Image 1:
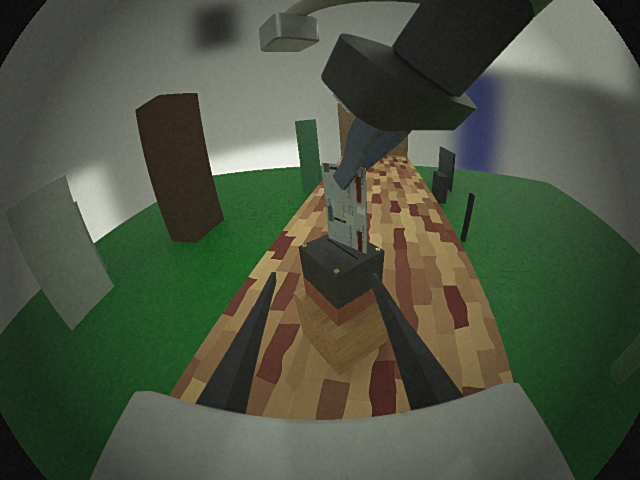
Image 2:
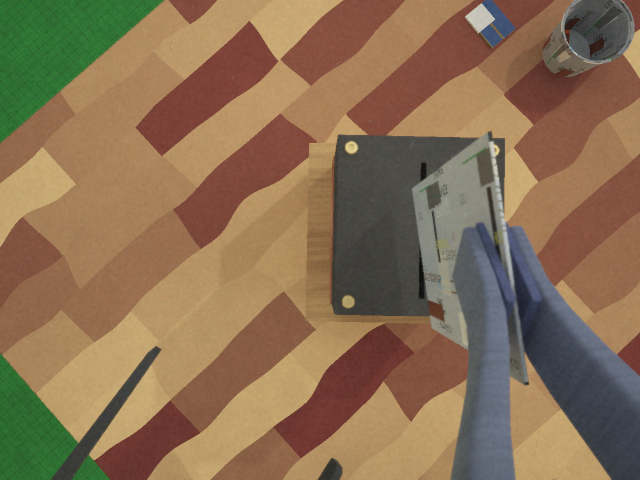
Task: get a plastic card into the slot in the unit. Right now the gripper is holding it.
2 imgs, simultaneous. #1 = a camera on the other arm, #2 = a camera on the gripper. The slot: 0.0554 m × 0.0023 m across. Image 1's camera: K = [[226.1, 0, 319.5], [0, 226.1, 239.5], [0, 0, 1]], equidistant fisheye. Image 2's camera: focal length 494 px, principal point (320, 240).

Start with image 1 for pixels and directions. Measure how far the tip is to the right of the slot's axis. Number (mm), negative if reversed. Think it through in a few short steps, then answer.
Tip at (346, 245), slot at (341, 248)
Gap along the axis ≈ 10.5 mm
Pushed straight in, it lands at (346, 253)
Its miss has a component of 4.7 px to the right
Scale that way ≈ 0.9 px/mm
Offset = 4.7 / 0.9 = 5.2 mm
Final answer: +5.2

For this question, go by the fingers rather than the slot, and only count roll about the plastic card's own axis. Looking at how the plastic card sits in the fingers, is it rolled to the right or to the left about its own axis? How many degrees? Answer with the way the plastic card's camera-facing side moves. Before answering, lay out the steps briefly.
Across its tip, its midline runs from (329, 237) to (365, 253)
Square in the fingers, that would run from (331, 236) to (363, 254)
So it's rolled about 6° to the right
Final answer: Right, 6°

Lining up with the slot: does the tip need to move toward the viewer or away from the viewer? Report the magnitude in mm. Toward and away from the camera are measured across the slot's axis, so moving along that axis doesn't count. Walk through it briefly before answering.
Image 1: tip at (346, 245), slot at (341, 248)
Image 2: tip at (422, 257), slot at (422, 230)
Let g be the gap along the axis, d the offset away from image 1's camera, and s the offset to the right in image 1
s ≈ 5.2 mm
In image 1 it looks 3.4 mm out along the axis: 0.84 g + 0.54 d - 0.01 s = 3.4
In image 2 it looks 10.3 mm across the axis (down is positive): -0.63 d + 0.77 s = 10.3
Solving: g = 10.5 mm, d = -10.0 mm
Final answer: Away, 10.0 mm

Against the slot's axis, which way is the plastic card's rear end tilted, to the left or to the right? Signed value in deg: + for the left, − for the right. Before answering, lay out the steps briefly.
Tip at (346, 245)
50 mm back along its center line: (344, 201)
If it were straight, that would be at (344, 201)
The difference has a component of 0.4 px to the left
At about 1.04 px/mm, that's 0.4 / 1.04 = 0.4 mm
Its rear end leans asin(0.4 / 50) = 0° that way
Final answer: 0

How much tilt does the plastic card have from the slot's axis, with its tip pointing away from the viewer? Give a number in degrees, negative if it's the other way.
-1

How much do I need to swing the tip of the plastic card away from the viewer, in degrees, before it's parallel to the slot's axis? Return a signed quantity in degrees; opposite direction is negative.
+1

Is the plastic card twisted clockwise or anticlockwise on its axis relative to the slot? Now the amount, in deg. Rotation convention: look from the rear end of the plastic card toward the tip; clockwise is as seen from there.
Anticlockwise, 9°

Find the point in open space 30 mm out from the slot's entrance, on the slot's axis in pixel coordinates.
(340, 224)

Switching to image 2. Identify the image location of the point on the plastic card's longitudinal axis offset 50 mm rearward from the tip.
(459, 257)

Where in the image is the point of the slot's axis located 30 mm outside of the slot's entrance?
(440, 226)

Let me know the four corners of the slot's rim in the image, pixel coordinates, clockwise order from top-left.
(420, 162), (426, 163), (424, 298), (418, 298)

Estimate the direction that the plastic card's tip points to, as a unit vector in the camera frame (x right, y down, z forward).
[0.00, 0.04, 1.00]

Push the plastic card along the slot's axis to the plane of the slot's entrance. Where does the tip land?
(417, 257)
